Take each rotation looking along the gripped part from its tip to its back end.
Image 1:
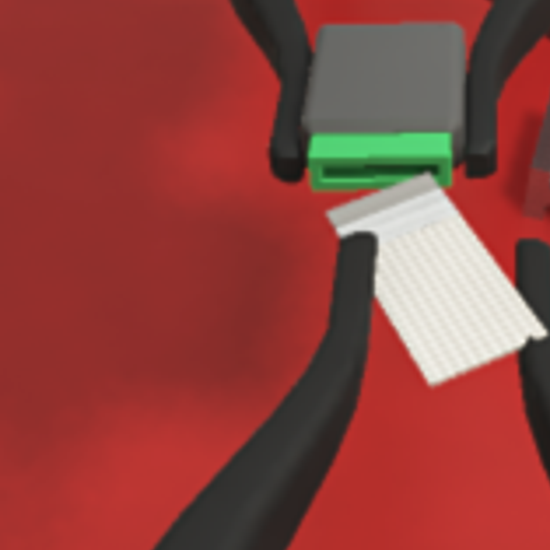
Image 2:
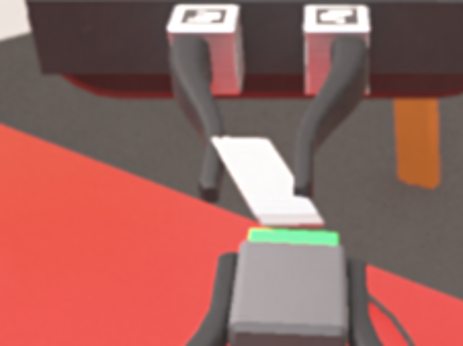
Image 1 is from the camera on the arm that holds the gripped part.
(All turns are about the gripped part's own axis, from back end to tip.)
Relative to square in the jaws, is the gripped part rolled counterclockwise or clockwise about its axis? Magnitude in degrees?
Clockwise, 15 deg
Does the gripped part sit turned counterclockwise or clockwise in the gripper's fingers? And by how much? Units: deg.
Clockwise, 15 deg
